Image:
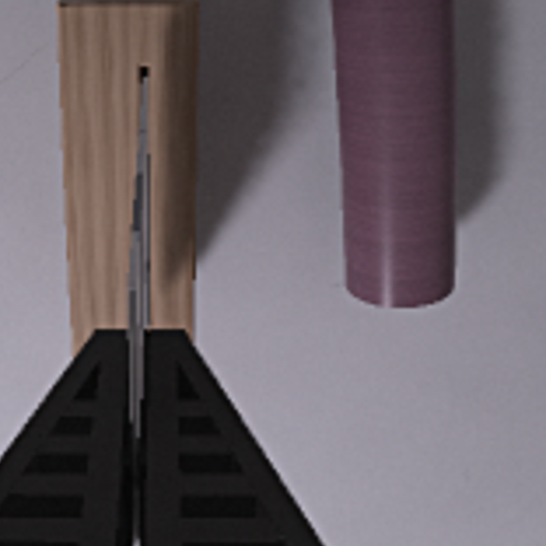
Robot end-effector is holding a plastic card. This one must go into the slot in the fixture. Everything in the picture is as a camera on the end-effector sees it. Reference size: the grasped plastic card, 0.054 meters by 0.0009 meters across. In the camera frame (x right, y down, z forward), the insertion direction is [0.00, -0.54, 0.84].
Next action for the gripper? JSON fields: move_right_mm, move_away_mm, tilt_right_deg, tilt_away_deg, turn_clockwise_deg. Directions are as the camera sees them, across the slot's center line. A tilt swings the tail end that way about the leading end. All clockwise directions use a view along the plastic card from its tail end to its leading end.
{"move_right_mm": -0.2, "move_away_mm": 0.0, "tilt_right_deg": 0, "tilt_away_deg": 0, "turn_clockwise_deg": 0}

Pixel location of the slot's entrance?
(145, 202)

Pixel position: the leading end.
(146, 214)

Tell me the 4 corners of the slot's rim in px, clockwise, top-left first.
(140, 71), (149, 71), (150, 320), (143, 320)

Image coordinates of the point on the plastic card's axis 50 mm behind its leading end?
(141, 344)

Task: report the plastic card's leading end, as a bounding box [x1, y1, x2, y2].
[143, 84, 149, 330]

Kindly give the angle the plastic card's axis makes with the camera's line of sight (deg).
22°

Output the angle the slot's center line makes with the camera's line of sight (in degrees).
21°

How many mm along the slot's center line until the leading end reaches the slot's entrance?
6.2 mm

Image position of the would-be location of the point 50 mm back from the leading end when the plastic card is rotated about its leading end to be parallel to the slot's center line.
(141, 344)

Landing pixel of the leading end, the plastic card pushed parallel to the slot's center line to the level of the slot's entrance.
(146, 202)
